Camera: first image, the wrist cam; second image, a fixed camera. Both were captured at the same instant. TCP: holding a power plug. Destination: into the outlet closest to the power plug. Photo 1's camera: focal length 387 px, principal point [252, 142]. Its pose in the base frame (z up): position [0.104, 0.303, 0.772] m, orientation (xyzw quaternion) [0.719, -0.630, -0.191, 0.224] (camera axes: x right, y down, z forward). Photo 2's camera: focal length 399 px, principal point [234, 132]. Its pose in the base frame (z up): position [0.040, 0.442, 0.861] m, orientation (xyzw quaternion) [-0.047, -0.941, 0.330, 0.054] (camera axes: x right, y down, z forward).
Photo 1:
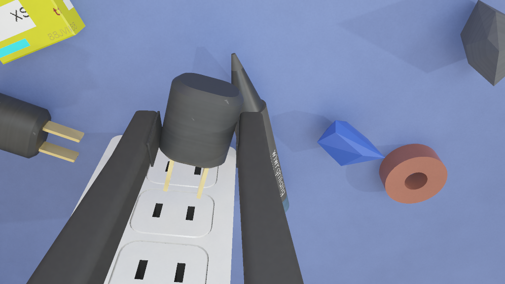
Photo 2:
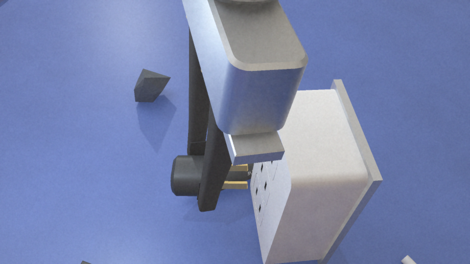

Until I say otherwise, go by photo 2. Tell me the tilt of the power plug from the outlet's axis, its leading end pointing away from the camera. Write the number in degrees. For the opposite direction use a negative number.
-10

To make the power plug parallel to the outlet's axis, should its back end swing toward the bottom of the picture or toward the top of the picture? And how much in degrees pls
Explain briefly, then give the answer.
Leading end at [247, 176]
30 mm back along its center line: [197, 175]
If it were straight, that would be at [197, 179]
The difference has a component of 4.0 px toward the top of the picture
At about 1.68 px/mm, that's 4.0 / 1.68 = 2.4 mm
Its back end leans asin(2.4 / 30) = 5° that way, so its leading end points toward the bottom of the picture
Answer: 5° down

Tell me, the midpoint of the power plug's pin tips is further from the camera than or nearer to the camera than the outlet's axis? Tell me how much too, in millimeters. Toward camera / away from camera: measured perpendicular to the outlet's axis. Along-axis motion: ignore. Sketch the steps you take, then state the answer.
Photo 2: leading end at [247, 176], outlet at [263, 176]
Photo 1: leading end at [182, 190], outlet at [174, 211]
Let g be the gap along the axis, d the offset away from photo 2's camera, and s the offset downward in photo 2
s ≈ -0.9 mm
In photo 2 it looks 9.5 mm out along the axis: 0.98 g + 0.2 d = 9.5
In photo 1 it looks 3.0 mm across the axis (right is positive): 0.64 d - 0.77 s = 3.0
Solving: g = 9.0 mm, d = 3.6 mm
Answer: 3.6 mm further

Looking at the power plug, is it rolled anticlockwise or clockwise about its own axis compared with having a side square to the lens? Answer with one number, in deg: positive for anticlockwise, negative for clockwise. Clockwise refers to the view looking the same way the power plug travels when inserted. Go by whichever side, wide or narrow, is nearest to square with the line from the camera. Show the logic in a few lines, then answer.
Across its leading end, its midline runs from [247, 186] to [247, 166]
Square to the camera, that would run from [247, 188] to [247, 164]
So it's rolled about 32° anticlockwise
Answer: 32
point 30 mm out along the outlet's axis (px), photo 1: [175, 149]
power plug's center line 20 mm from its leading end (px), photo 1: [193, 147]
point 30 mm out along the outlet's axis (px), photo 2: [213, 180]
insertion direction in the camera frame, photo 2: [0.99, -0.05, 0.13]
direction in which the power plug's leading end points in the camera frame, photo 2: [1.00, 0.01, -0.04]
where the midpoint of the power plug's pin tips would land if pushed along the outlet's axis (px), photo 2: [262, 175]
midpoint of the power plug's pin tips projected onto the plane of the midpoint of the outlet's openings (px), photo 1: [181, 207]
